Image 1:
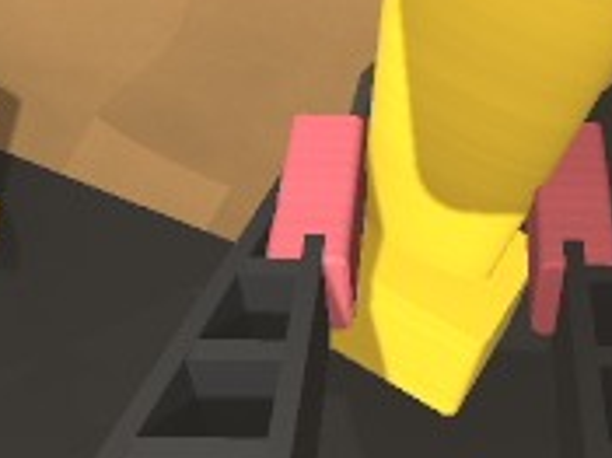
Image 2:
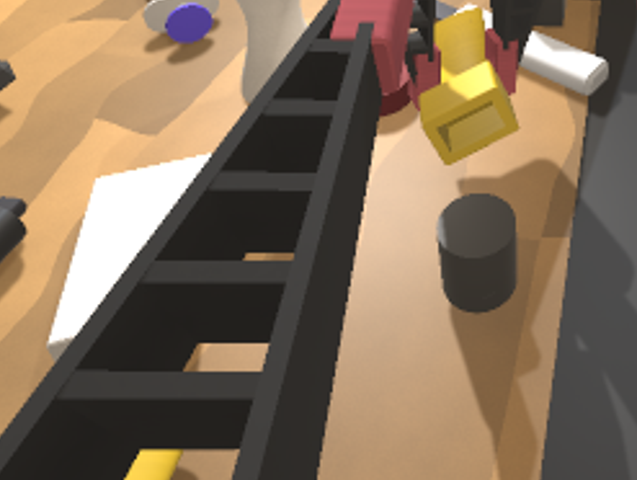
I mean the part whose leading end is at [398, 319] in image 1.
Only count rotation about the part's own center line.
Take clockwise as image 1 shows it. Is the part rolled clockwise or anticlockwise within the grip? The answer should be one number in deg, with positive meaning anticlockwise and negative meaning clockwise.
-27
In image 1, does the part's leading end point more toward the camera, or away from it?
Away
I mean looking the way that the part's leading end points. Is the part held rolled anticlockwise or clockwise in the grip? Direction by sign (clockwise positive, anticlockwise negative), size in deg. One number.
27
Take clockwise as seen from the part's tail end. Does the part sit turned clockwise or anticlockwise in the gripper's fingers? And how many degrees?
Clockwise, 27°
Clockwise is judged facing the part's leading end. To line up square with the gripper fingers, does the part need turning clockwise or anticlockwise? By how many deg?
Clockwise, 27°
